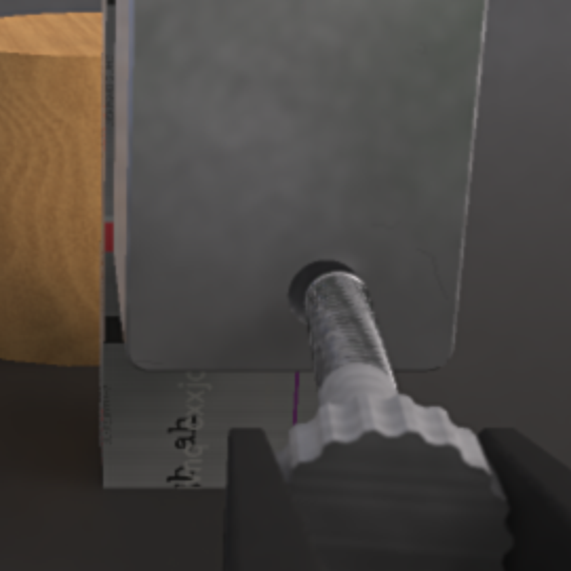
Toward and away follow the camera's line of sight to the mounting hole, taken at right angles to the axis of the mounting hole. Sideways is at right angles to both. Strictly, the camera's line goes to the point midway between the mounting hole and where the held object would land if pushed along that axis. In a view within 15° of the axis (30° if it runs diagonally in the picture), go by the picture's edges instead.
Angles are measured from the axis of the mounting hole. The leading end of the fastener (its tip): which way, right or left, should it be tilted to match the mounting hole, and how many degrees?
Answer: Left, 6.8°
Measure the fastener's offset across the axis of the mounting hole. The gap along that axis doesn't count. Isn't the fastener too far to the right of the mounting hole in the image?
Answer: Yes
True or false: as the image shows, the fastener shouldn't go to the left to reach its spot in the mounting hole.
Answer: False
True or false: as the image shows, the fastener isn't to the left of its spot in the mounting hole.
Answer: True
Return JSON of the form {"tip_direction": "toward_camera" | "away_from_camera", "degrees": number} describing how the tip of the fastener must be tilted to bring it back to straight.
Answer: {"tip_direction": "toward_camera", "degrees": 4.2}
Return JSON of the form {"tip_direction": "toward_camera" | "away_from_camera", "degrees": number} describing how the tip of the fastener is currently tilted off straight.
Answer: {"tip_direction": "away_from_camera", "degrees": 4.2}
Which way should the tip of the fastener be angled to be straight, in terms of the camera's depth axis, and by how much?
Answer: Toward the camera, 4.2°
